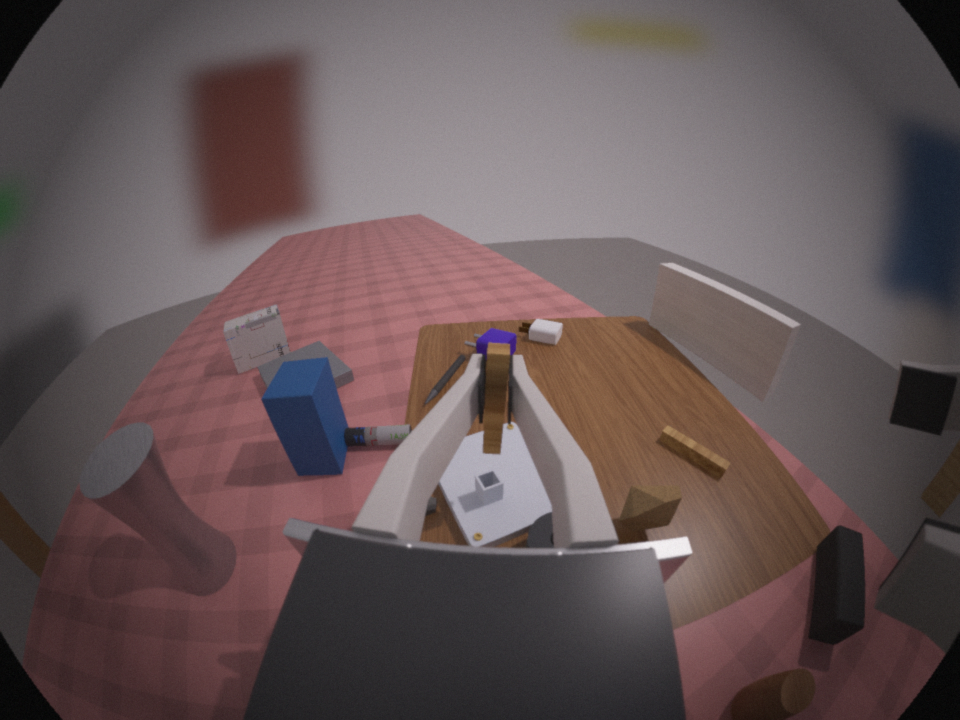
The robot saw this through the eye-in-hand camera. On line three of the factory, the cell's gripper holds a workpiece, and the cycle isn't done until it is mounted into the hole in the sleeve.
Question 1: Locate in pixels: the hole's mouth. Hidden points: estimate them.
[489, 479]

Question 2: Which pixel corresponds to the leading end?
[491, 447]

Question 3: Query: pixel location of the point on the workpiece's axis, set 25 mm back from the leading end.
[494, 411]

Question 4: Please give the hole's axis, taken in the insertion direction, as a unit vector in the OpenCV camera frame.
[0.02, 0.86, 0.52]

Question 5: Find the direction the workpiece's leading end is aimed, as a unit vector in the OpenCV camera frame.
[-0.03, 0.86, 0.52]

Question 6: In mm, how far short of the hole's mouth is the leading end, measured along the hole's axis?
23.9 mm

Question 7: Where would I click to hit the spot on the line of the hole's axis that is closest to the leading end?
[488, 450]

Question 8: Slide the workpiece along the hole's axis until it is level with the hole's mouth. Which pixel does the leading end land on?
[491, 476]

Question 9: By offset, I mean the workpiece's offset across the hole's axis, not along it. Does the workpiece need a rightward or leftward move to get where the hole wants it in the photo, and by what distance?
Leftward, 1.6 mm

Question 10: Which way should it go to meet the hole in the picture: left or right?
Left

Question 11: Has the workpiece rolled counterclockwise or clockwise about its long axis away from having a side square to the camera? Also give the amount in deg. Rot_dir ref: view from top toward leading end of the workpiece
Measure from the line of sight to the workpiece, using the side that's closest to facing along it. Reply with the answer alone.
0 degrees

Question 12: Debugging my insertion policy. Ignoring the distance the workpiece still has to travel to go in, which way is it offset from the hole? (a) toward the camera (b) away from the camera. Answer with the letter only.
b

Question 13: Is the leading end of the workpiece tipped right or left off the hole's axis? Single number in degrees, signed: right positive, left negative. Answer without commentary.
-3

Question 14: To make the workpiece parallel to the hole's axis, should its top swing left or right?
Left

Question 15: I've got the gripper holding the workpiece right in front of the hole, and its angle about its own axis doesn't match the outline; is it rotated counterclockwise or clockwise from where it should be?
It's rotated 29° clockwise from where it should be.

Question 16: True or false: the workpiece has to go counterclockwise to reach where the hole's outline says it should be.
True.
